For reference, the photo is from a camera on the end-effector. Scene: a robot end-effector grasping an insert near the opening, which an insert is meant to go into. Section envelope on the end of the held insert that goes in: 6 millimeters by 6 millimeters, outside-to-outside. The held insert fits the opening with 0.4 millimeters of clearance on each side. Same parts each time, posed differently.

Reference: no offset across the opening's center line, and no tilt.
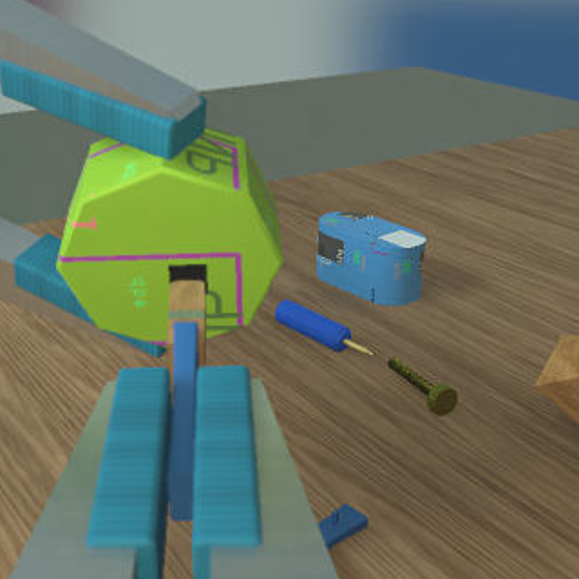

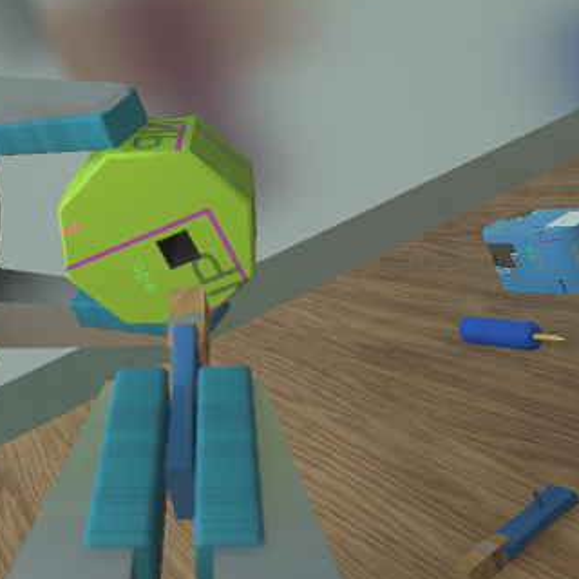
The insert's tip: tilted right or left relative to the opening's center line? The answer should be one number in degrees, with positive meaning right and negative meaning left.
-4
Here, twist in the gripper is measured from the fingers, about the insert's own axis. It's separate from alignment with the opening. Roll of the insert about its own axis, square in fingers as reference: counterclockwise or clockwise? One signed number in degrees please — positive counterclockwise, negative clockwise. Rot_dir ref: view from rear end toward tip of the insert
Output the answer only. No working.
+7
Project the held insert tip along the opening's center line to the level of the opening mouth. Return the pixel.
(197, 251)

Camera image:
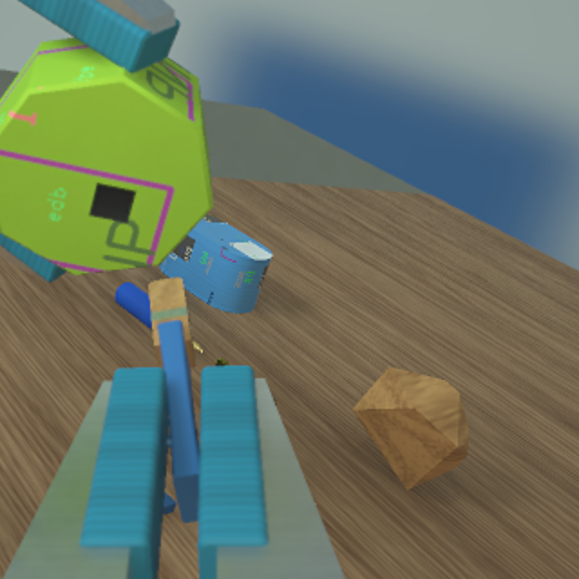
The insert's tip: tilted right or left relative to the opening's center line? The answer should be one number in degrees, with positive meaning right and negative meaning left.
-4
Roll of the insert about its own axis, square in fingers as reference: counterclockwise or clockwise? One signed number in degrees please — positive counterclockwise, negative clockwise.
+6
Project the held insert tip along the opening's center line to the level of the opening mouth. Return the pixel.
(167, 276)

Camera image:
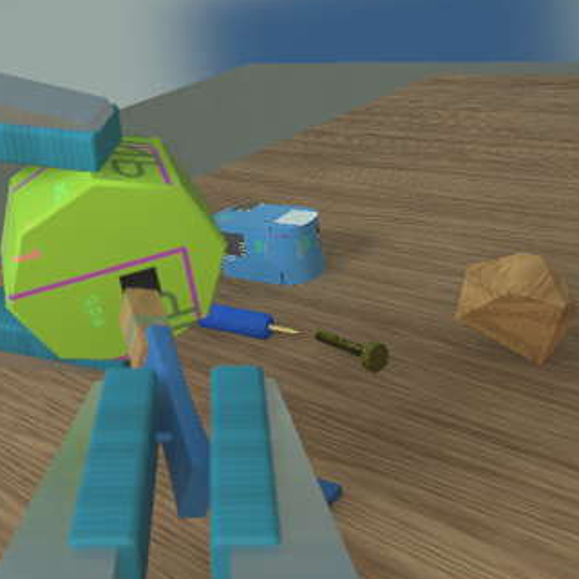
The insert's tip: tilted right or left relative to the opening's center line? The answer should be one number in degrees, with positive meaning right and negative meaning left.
0
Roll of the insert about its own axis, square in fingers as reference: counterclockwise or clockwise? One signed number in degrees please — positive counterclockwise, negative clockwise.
-17
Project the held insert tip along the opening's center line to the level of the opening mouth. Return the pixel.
(134, 290)

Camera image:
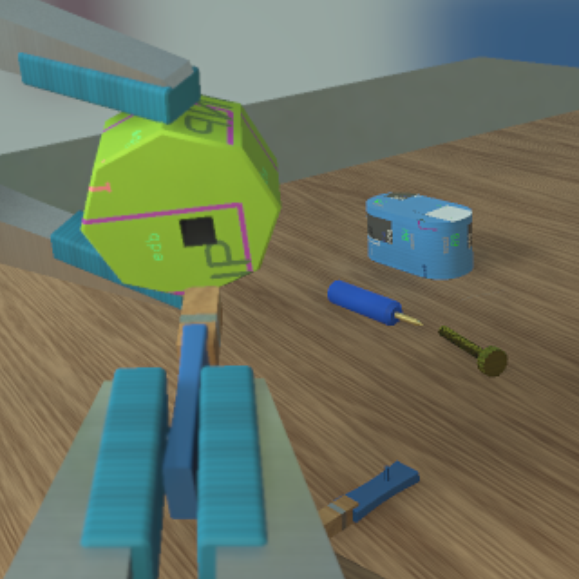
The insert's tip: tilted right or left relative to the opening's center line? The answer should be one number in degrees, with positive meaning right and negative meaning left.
+3
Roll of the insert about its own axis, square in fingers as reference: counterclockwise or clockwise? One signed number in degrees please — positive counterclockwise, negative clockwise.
+5
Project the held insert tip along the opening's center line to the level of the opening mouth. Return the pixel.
(207, 224)

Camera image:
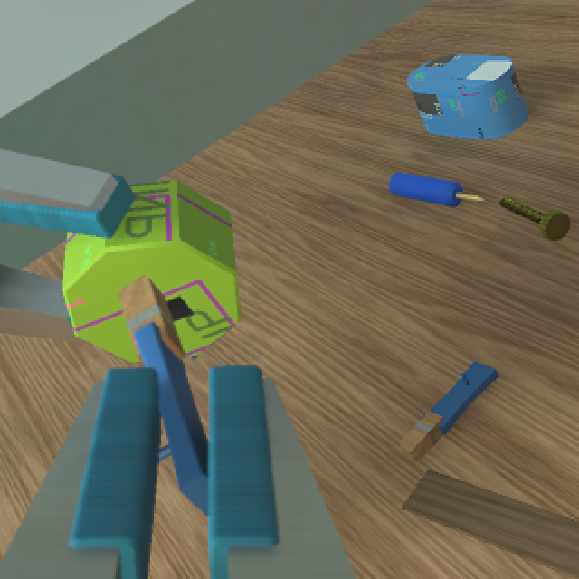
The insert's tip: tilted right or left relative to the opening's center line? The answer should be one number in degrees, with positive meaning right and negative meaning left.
-12
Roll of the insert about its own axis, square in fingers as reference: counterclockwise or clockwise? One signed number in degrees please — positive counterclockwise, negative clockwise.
+26
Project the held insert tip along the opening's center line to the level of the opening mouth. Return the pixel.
(139, 198)

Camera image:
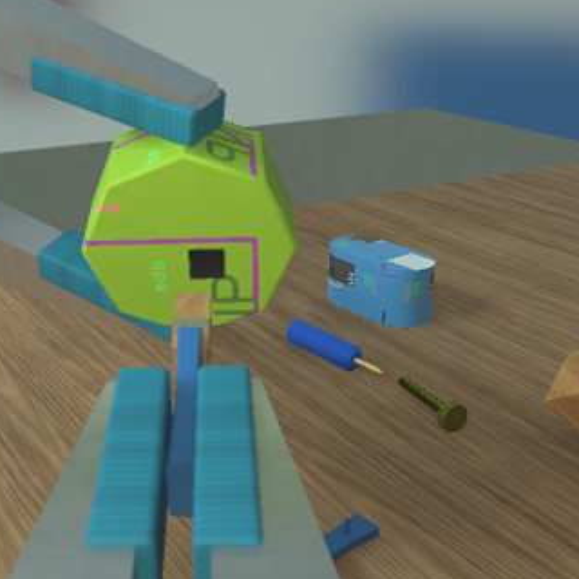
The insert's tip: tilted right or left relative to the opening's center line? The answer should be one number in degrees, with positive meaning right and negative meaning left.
+1
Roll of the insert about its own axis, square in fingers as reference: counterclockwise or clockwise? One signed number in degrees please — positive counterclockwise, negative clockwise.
0
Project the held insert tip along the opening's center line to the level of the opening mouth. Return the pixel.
(195, 266)

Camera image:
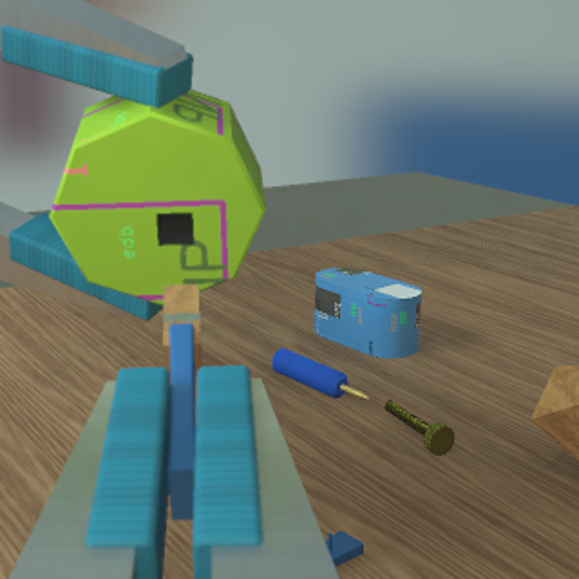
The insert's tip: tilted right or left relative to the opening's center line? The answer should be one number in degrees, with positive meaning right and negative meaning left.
-2
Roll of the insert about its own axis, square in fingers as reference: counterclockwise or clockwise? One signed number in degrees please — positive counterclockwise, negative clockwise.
0
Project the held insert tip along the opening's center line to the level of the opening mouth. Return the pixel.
(183, 258)
